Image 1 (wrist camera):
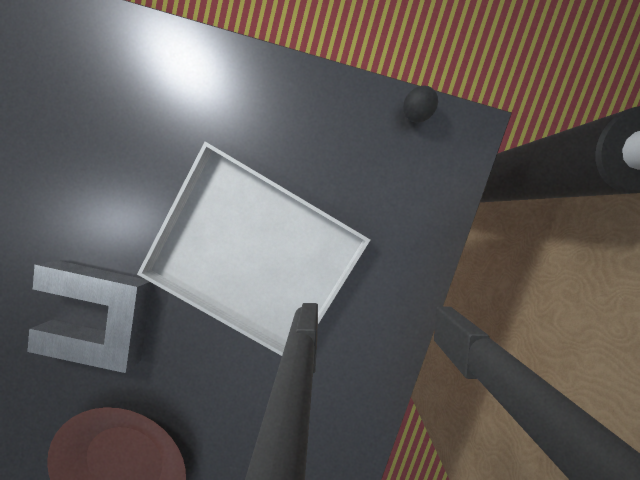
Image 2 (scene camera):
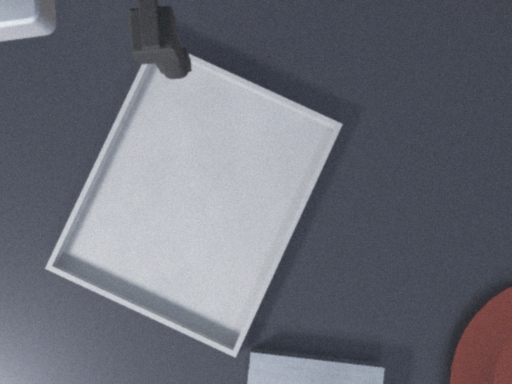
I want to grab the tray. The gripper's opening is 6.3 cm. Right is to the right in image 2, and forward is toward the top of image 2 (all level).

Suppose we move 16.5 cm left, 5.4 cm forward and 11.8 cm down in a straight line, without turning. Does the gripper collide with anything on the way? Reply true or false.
false
